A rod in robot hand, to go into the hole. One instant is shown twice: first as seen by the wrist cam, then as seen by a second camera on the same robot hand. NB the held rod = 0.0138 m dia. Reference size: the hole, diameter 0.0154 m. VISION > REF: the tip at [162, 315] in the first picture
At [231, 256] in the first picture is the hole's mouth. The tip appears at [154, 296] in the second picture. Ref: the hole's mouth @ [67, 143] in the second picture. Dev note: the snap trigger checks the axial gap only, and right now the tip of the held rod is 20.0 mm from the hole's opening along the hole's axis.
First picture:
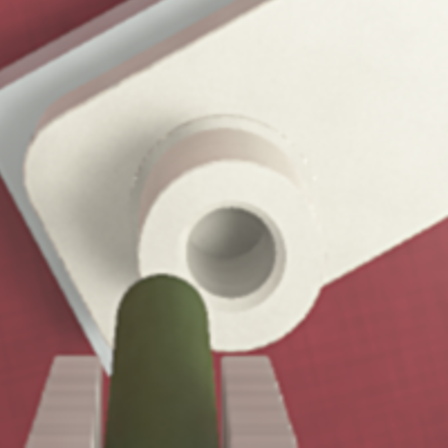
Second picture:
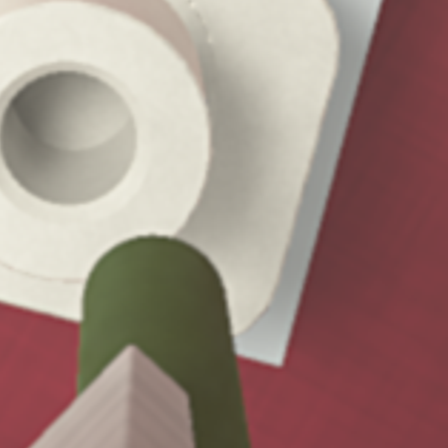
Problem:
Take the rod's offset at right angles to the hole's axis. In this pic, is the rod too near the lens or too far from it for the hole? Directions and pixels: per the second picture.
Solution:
Too far
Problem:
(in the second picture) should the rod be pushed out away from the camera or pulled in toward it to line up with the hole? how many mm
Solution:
pulled in toward the camera, 7.2 mm
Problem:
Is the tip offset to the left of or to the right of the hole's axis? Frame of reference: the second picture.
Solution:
right
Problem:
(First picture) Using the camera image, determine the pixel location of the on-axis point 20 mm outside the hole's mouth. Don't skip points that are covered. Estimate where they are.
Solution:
[239, 310]
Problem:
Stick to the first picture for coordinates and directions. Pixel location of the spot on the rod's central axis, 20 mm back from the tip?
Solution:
[161, 385]
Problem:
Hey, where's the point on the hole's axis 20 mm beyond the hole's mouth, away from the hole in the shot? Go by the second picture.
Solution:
[60, 220]
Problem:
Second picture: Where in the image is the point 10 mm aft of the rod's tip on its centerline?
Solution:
[157, 350]
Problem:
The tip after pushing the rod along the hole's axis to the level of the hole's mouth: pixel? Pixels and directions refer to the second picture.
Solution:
[149, 209]
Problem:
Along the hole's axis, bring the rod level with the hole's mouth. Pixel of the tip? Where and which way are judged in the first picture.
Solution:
[162, 261]
